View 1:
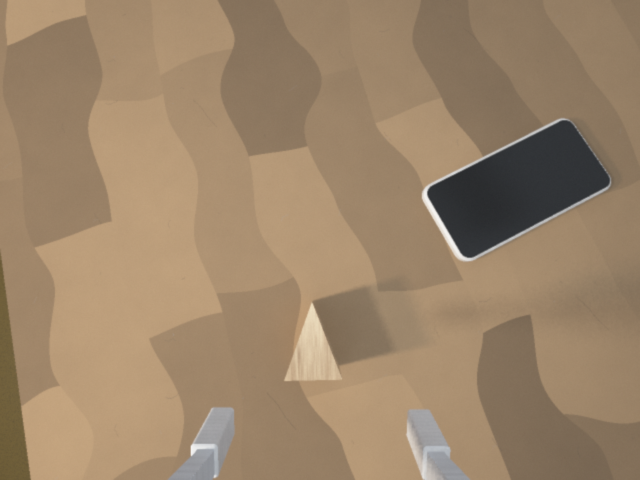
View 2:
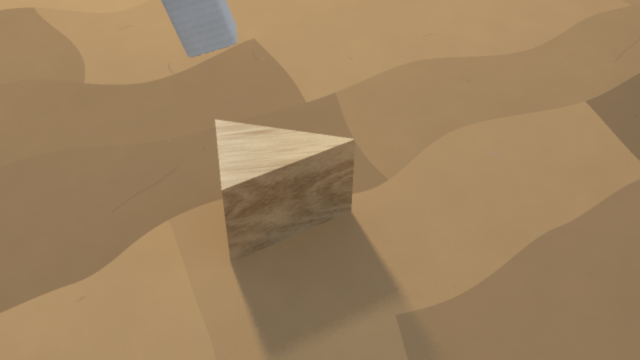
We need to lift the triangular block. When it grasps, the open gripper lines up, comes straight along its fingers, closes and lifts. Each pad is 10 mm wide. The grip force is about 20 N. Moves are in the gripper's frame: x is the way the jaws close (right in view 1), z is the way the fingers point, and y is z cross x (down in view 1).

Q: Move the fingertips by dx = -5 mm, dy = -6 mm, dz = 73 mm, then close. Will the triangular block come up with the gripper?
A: No

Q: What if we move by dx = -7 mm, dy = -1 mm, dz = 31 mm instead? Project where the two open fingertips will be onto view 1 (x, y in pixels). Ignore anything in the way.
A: [236, 378] and [375, 379]

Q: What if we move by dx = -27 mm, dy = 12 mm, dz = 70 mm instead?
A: [222, 364] and [333, 365]

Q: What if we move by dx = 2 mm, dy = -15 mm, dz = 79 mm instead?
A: [270, 318] and [377, 319]

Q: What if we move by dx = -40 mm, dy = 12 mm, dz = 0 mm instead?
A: [137, 447] and [307, 448]

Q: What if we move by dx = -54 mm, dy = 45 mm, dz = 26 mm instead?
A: [143, 470] and [282, 471]

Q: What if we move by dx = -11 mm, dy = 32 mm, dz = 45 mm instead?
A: [237, 420] and [363, 421]

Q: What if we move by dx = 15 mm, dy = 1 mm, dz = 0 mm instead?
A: [271, 424] and [444, 426]
